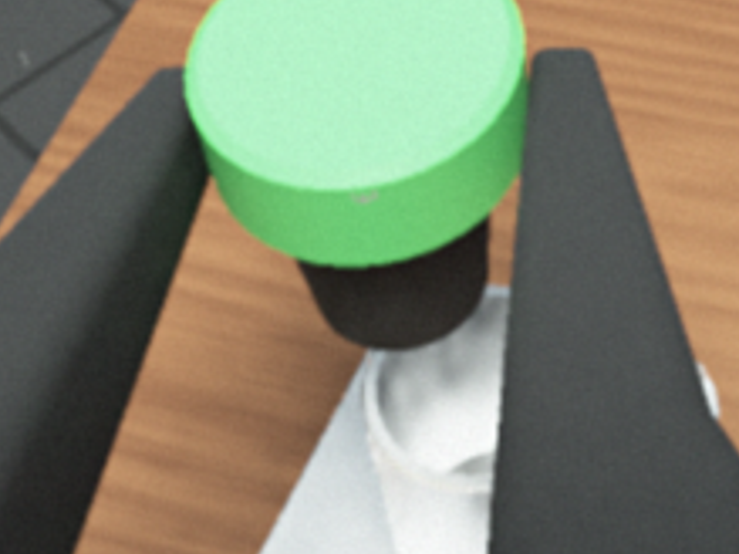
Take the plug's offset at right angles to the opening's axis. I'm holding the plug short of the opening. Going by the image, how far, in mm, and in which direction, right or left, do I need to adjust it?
5.1 mm, right
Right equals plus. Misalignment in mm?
-5.1 mm
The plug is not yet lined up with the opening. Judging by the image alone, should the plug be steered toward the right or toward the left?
Toward the right
